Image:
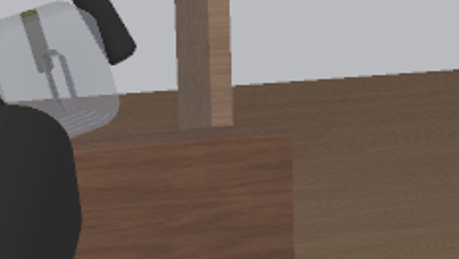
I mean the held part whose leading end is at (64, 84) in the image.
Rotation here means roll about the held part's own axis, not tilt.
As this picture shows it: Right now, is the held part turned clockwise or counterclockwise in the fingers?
clockwise
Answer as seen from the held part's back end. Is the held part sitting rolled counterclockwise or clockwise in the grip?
counterclockwise
